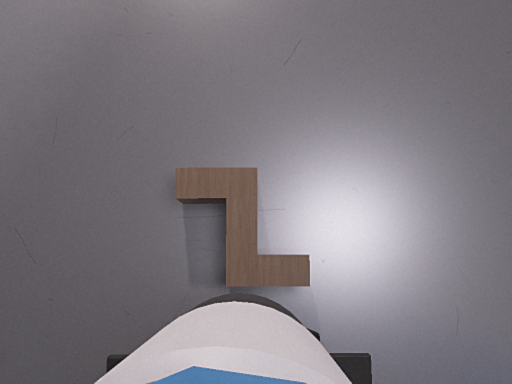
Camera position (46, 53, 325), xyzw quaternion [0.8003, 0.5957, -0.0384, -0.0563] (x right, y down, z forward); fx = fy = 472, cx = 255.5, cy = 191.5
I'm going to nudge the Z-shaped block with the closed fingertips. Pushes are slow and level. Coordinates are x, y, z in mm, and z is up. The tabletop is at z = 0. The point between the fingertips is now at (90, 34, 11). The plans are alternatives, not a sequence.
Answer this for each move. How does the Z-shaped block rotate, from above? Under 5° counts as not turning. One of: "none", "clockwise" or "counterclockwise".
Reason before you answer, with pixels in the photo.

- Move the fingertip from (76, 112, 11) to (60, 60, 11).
Center of mass: (242, 227)
Path: (353, 274) to (269, 274)
Looking along the push, its line passes 31 mm left of the center of mass.
Pushing on the left turns it clockwise.
Answer: clockwise

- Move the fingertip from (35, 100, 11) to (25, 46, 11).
Center of mass: (242, 227)
Path: (316, 220) to (235, 229)
The line of the push goes through the center of mass.
That leaves almost no lever to turn it.
Answer: none
